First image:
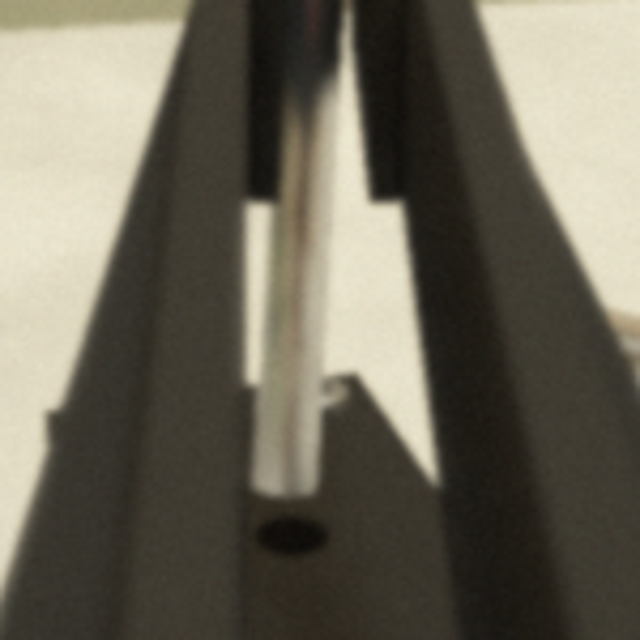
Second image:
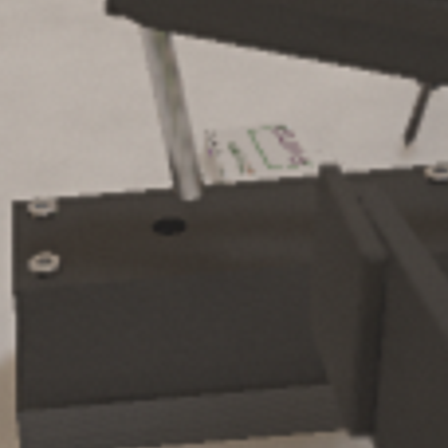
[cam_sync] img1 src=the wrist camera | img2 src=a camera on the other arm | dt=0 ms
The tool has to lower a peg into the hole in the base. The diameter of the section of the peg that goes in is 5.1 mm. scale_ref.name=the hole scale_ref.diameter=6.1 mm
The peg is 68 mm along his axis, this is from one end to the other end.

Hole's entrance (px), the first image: (292, 535)
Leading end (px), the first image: (284, 487)
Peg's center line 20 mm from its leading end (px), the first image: (299, 237)
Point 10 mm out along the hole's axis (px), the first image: (292, 423)
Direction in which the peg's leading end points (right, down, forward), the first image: [-0.06, 1.00, 0.05]
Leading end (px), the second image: (190, 195)
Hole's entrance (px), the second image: (169, 226)
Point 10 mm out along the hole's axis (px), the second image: (166, 174)
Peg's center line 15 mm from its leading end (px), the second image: (173, 112)
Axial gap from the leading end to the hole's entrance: 6.6 mm
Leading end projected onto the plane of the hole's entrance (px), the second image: (192, 229)
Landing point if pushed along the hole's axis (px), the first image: (284, 563)
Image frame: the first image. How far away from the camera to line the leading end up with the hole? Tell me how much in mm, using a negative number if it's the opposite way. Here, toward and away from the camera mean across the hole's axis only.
4.0
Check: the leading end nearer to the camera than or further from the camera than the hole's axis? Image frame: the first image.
Nearer
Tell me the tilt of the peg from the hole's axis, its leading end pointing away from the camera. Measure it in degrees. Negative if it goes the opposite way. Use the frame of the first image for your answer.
-9
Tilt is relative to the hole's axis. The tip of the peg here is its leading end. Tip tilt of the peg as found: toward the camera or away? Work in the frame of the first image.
As found, the tip is tilted 9° toward the camera.
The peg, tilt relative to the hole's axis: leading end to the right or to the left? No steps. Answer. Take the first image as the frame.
Left
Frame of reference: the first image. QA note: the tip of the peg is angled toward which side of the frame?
Left
